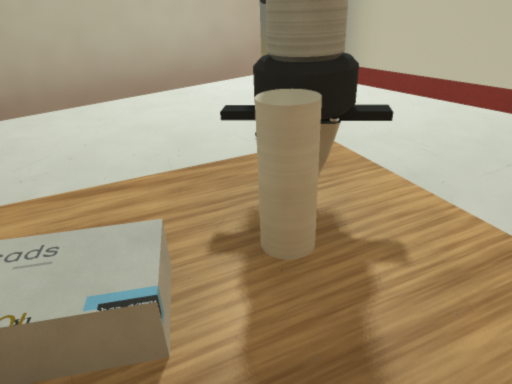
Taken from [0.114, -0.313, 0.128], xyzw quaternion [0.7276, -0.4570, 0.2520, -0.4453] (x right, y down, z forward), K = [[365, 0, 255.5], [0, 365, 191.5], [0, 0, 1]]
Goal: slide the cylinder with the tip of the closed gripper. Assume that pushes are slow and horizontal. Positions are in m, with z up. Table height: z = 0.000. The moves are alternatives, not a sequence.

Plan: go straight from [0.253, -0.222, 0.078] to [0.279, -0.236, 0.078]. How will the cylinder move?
It starts to tip over.

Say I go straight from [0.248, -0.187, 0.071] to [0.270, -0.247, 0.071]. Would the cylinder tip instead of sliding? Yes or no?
Yes
